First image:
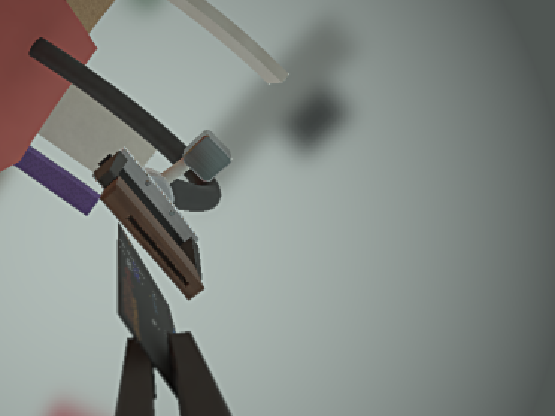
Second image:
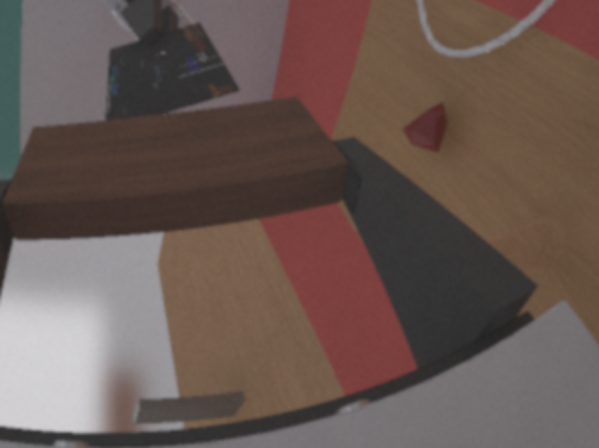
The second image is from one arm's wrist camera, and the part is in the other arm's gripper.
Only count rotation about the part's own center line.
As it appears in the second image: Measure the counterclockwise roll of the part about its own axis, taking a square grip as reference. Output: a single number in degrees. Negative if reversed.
-23
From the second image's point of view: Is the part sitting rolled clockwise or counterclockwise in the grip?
Clockwise
